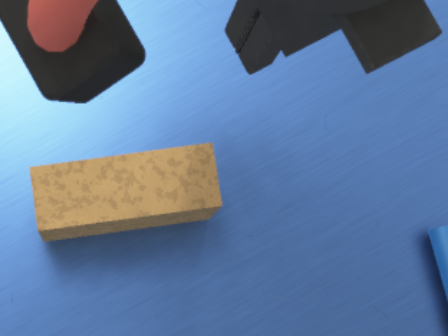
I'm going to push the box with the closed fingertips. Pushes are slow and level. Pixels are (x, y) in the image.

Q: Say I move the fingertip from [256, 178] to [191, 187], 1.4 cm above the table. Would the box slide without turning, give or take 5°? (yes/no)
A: yes
